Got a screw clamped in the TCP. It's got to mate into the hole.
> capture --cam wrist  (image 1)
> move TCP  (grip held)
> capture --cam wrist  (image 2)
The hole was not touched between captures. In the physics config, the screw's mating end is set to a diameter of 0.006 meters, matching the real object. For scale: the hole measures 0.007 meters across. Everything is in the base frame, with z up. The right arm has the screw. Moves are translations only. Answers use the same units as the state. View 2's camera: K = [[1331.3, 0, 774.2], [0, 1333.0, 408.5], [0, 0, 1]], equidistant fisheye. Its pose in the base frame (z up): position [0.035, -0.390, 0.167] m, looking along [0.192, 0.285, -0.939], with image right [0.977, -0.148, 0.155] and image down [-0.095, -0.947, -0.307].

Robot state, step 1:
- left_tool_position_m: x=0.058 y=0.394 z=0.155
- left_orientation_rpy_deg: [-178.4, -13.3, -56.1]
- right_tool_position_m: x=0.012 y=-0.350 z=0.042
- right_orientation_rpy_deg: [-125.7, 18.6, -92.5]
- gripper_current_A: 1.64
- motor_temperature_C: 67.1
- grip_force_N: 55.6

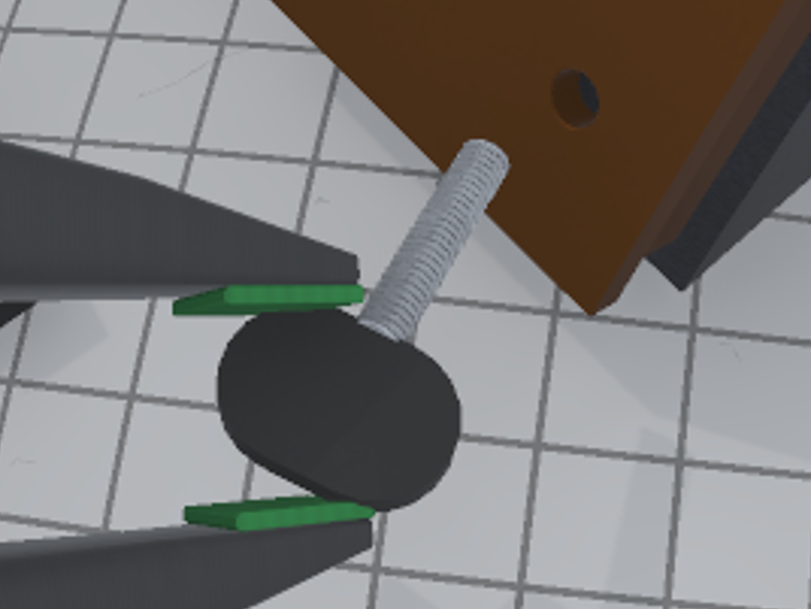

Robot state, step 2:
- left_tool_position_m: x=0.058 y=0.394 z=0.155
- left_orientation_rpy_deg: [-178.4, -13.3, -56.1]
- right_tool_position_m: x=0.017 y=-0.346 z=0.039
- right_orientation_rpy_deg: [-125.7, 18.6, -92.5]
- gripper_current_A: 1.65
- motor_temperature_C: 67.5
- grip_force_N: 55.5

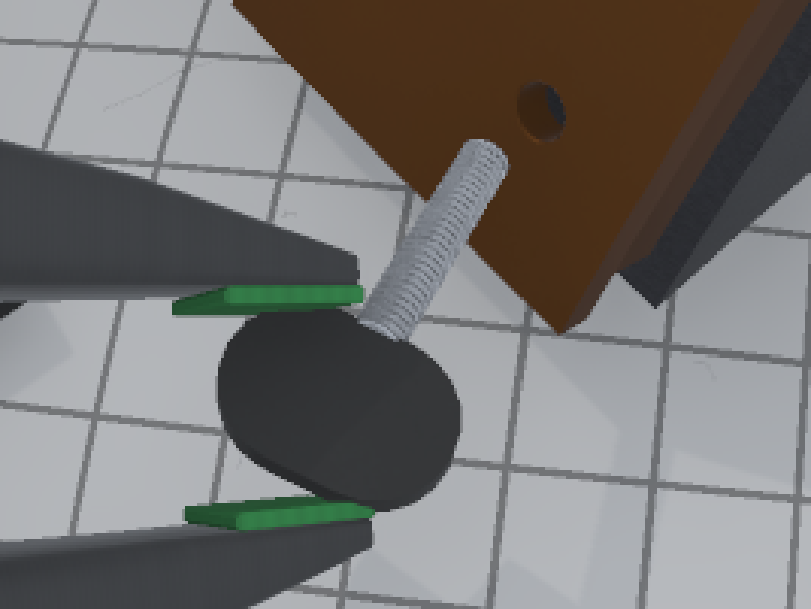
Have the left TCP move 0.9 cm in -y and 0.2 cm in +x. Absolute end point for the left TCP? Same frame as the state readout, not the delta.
x=0.060 y=0.385 z=0.155
